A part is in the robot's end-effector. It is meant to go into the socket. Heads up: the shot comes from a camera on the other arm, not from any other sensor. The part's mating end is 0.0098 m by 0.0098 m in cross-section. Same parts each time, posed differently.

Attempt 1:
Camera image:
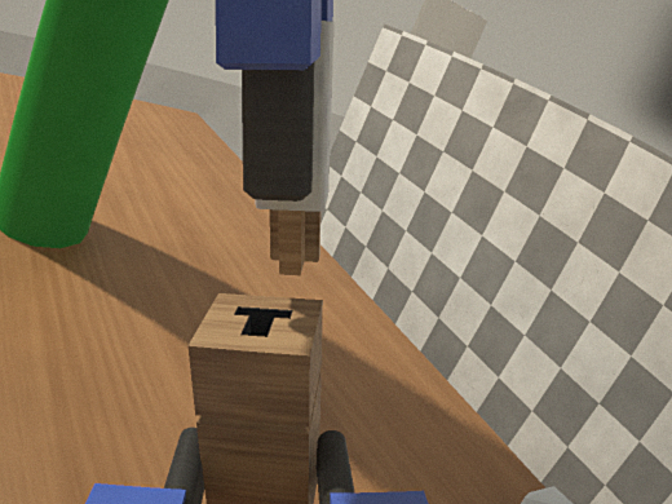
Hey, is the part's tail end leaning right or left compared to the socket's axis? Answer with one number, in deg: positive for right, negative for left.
0
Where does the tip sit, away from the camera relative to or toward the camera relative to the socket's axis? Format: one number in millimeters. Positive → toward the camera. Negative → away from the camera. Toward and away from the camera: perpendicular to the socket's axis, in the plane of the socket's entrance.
-15.2
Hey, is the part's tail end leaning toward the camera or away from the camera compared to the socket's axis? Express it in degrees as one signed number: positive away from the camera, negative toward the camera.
-1
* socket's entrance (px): (259, 321)
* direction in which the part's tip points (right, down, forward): [-0.01, 0.91, 0.41]

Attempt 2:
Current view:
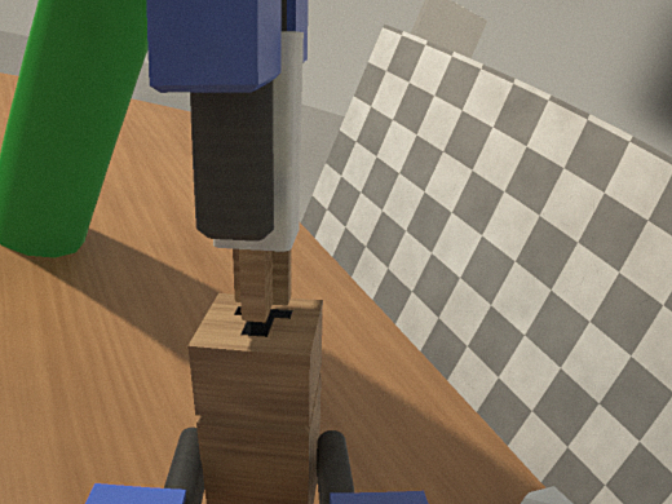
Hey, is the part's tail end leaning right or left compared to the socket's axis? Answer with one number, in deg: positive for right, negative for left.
0
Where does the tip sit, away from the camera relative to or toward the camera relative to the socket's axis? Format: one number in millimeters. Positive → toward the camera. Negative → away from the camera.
0.0
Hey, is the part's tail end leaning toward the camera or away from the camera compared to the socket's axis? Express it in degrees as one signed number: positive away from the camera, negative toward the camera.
0
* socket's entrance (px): (259, 321)
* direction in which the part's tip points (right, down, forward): [-0.01, 0.92, 0.39]

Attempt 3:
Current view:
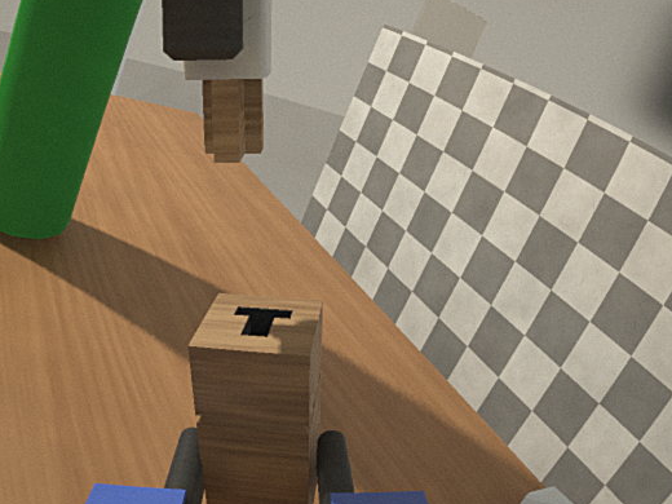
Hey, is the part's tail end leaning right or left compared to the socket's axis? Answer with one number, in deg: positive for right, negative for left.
0
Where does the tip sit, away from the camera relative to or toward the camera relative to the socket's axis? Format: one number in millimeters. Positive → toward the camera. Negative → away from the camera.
-4.1
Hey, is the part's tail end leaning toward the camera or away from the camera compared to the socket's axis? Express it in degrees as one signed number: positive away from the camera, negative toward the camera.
0
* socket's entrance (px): (259, 321)
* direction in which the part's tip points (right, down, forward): [0.00, 0.92, 0.39]

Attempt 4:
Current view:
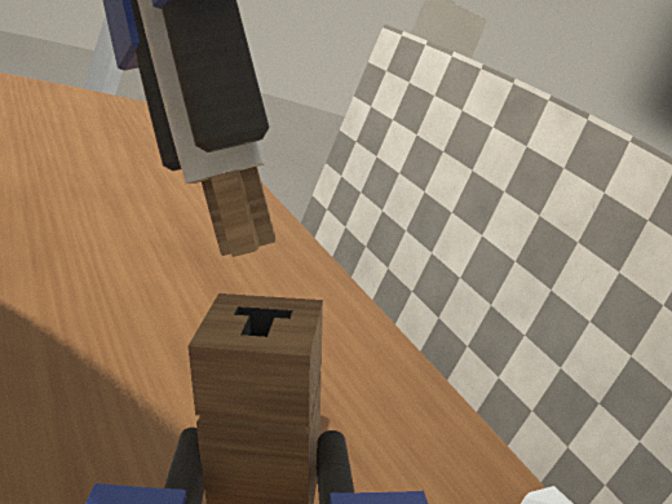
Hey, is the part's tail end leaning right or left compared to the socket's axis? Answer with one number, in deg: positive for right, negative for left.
-13
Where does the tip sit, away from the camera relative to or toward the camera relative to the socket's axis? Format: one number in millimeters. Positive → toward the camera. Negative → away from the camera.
-0.5
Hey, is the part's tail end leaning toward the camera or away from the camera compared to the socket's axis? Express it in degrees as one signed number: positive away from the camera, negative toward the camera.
+16
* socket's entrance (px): (259, 321)
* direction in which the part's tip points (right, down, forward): [0.25, 0.96, 0.13]

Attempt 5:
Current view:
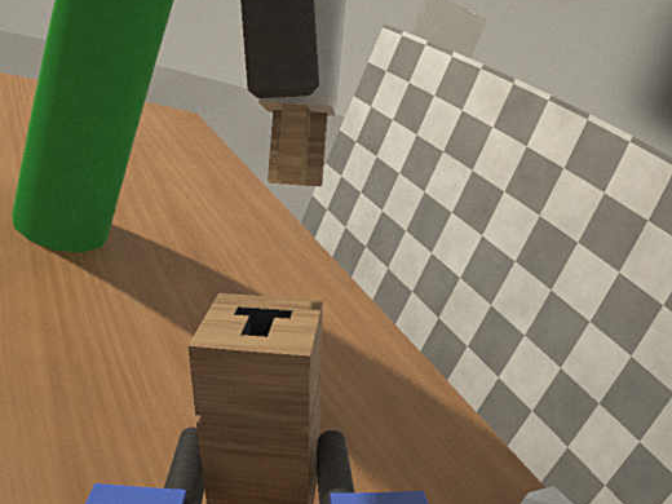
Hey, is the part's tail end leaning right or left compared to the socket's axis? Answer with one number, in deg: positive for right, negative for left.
+5
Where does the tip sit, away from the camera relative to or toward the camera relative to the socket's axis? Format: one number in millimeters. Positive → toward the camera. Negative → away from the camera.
-9.1
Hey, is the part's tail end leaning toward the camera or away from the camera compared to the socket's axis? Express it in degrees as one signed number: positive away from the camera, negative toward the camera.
+17
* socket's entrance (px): (259, 321)
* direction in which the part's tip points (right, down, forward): [-0.08, 0.99, 0.09]
